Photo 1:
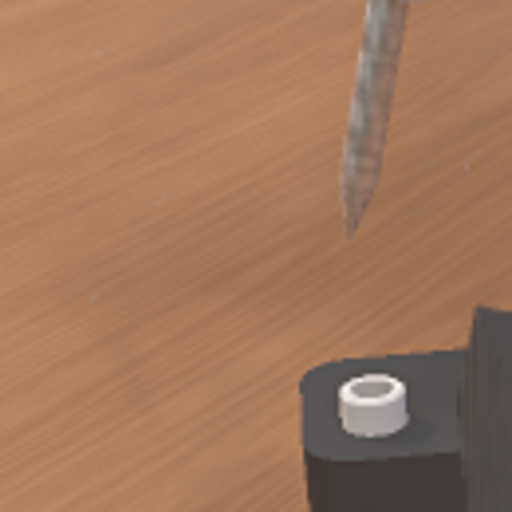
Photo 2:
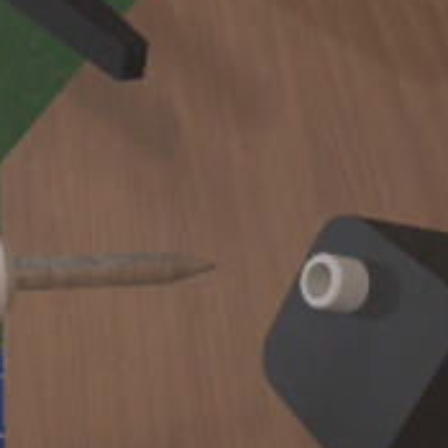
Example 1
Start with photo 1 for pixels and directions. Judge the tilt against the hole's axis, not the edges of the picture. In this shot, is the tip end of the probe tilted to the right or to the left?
It's tilted to the left.
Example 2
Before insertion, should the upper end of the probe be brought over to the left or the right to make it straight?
left
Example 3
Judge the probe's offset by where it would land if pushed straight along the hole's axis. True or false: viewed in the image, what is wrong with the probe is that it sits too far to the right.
False
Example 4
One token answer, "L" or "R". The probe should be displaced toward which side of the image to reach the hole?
R
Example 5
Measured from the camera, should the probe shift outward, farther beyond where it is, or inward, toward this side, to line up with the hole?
Inward
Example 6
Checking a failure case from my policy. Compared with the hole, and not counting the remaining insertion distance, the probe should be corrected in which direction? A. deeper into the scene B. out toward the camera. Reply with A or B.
B
